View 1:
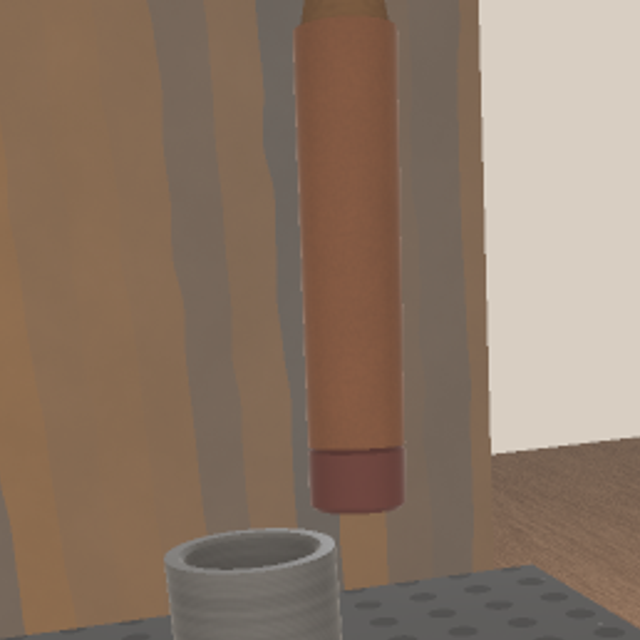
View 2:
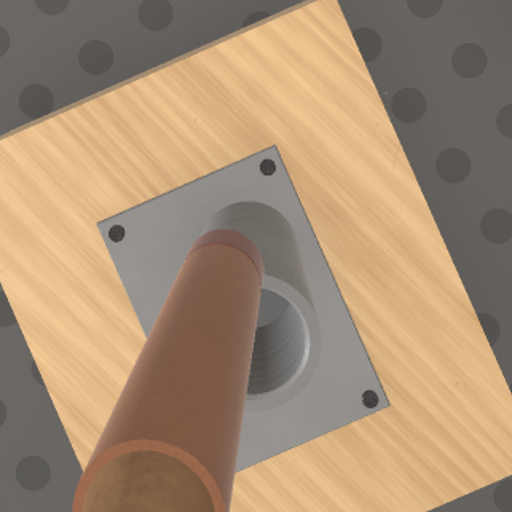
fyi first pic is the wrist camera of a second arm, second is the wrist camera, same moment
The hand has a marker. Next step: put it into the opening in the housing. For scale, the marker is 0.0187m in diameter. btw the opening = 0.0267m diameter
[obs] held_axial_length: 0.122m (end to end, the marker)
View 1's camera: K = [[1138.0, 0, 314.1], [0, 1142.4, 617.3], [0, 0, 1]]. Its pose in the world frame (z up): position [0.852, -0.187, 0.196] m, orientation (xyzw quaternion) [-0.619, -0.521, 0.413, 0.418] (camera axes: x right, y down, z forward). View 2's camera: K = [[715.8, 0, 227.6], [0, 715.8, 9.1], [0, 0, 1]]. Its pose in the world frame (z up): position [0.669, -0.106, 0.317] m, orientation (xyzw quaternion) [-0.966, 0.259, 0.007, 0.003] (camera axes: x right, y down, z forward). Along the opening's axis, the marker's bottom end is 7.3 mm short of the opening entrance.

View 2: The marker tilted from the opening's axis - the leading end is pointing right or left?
right
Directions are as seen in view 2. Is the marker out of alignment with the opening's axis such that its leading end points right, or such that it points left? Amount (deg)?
5° right
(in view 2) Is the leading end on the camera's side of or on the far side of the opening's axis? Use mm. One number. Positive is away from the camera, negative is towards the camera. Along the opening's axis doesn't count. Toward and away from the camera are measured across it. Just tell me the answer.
-21.2
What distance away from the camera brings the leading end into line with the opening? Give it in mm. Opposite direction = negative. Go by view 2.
21.2
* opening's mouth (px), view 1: (249, 549)
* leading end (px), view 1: (358, 507)
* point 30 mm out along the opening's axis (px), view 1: (235, 397)
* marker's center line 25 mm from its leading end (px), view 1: (354, 376)
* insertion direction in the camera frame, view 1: [0.08, 0.95, 0.31]
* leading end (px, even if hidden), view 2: (224, 267)
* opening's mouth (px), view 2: (252, 342)
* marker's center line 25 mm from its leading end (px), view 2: (211, 310)
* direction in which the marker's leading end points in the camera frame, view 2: [0.10, 0.01, 0.99]
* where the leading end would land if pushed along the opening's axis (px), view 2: (225, 256)
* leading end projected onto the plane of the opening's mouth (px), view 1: (360, 544)
